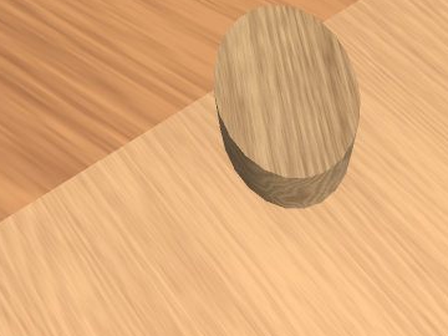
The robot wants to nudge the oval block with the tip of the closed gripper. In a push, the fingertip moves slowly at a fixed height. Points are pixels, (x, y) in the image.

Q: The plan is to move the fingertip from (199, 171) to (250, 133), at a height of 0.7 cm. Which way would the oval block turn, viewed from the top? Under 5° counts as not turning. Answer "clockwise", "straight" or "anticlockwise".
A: straight

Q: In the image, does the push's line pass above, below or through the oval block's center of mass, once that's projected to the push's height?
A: Through it

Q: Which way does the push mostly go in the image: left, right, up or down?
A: right
